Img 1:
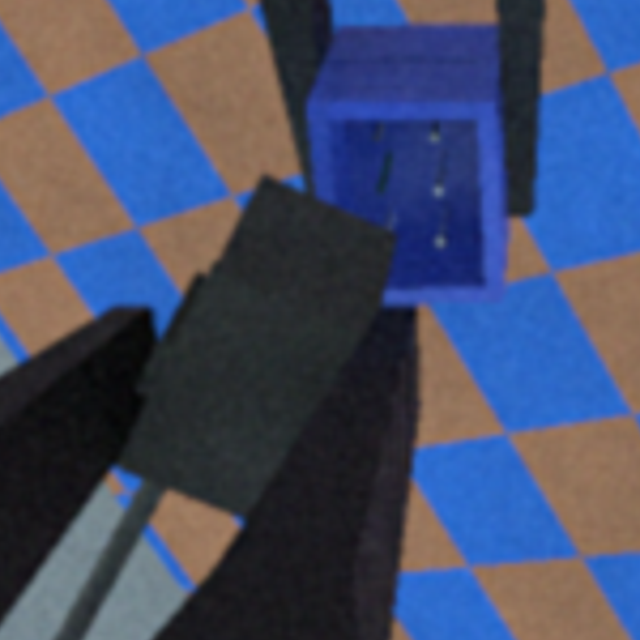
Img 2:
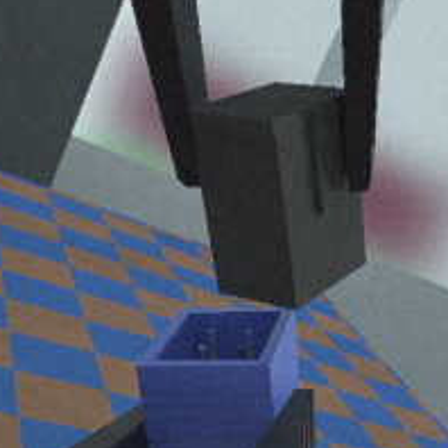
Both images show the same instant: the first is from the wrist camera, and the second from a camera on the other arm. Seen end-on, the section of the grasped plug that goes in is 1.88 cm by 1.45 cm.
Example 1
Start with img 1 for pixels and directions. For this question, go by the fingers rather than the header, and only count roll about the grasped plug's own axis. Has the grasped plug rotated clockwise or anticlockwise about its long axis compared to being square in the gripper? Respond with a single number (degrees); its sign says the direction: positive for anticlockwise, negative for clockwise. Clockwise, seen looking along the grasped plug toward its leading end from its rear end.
-28
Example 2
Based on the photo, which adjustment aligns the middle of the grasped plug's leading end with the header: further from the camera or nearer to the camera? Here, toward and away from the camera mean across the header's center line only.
nearer
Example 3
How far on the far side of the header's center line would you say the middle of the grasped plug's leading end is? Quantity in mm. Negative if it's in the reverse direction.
8
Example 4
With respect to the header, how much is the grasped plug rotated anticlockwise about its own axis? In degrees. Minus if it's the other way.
-28
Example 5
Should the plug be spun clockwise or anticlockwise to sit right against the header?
anticlockwise
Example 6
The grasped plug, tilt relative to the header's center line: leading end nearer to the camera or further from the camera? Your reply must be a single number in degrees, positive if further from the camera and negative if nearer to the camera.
6
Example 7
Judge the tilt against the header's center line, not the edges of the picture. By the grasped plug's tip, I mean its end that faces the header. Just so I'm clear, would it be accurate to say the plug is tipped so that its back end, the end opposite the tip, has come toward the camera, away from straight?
Yes
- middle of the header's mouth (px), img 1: (408, 206)
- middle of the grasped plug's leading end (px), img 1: (293, 281)
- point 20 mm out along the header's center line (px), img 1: (387, 300)
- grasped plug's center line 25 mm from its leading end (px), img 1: (250, 394)
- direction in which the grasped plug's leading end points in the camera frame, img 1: [-0.07, -0.34, 0.94]
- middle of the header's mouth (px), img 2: (221, 334)
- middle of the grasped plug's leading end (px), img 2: (295, 278)
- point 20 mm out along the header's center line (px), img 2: (207, 205)
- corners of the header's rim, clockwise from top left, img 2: (189, 312), (281, 311), (258, 360), (152, 360)
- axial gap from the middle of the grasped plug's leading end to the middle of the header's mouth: 7 mm
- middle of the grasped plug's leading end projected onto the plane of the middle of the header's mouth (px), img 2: (298, 323)
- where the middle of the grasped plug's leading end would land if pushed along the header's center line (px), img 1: (304, 247)
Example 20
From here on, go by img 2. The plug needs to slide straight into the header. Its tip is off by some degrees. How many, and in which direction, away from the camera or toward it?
5 degrees, away from the camera.
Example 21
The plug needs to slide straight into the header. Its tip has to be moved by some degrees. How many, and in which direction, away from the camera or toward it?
5 degrees, toward the camera.
